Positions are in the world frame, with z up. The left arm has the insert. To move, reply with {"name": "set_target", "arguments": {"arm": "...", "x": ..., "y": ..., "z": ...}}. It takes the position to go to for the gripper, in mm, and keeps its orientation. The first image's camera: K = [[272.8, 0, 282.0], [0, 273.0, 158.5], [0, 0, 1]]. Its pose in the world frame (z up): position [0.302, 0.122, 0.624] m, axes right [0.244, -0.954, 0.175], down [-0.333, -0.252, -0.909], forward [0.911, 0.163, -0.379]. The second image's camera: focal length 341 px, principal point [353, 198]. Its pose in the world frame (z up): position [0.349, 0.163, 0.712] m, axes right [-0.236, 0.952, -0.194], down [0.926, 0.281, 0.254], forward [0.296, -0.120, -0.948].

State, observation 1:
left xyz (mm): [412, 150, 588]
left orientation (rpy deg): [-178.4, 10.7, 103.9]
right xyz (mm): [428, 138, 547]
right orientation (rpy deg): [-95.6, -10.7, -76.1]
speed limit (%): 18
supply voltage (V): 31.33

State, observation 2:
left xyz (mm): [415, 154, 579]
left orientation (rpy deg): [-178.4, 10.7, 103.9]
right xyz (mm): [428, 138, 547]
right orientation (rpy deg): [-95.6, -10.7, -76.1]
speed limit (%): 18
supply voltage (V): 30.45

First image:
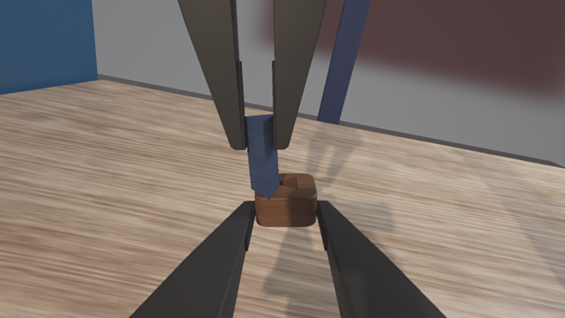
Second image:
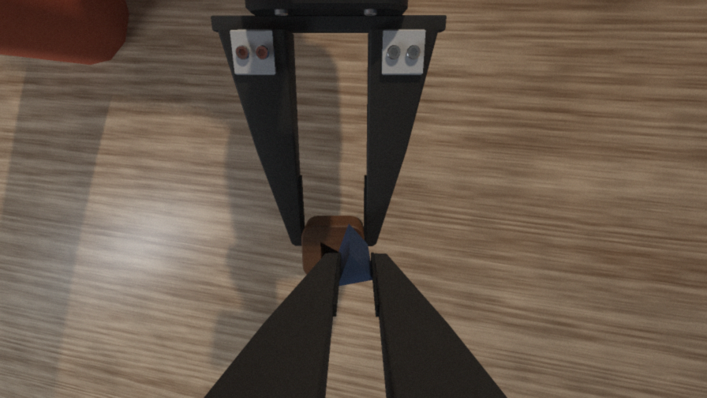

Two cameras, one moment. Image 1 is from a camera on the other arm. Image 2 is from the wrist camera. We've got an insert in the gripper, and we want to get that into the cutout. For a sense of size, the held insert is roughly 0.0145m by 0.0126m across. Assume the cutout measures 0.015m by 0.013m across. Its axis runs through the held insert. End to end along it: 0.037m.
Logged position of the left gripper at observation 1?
[412, 150, 588]
